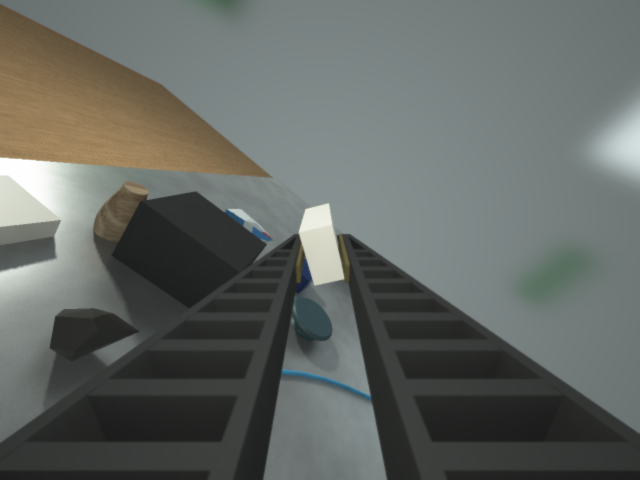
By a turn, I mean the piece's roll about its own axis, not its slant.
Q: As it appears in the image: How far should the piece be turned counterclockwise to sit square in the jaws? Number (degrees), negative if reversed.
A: -14.0
